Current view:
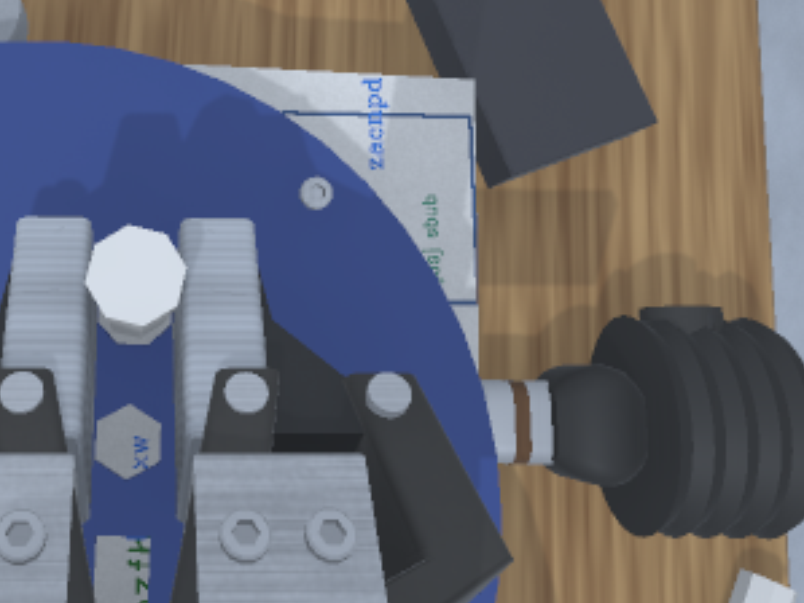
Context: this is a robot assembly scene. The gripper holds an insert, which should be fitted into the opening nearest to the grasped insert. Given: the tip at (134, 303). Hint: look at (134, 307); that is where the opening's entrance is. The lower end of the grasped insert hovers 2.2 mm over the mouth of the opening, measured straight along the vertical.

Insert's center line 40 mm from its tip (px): (135, 281)
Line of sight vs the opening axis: 3.6 deg
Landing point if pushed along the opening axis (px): (134, 304)
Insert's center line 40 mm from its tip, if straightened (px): (135, 280)
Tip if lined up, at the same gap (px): (134, 306)

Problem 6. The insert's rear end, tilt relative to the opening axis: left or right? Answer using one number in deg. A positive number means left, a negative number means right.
-0.1

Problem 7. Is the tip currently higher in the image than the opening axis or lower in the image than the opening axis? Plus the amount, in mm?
0 mm
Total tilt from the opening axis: 0.2 deg
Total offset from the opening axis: 0 mm
